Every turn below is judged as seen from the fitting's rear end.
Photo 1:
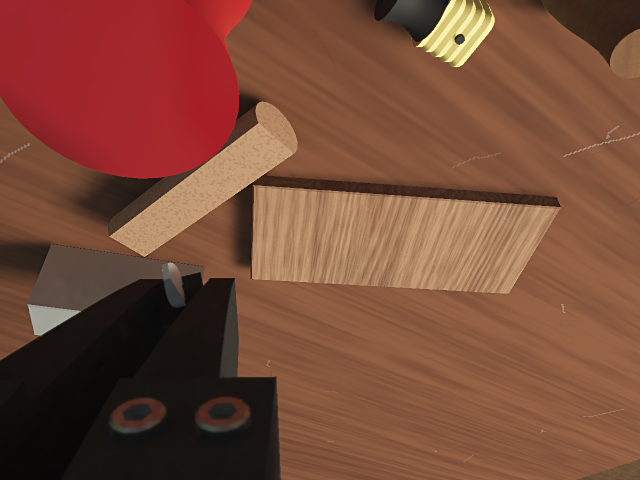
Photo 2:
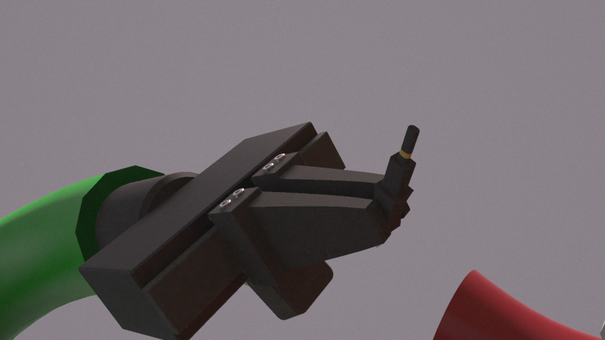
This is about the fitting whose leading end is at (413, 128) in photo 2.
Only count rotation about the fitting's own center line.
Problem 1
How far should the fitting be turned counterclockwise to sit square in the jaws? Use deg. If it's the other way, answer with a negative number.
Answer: -15
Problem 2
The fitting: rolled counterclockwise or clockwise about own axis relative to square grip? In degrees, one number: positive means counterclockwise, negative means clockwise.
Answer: 15
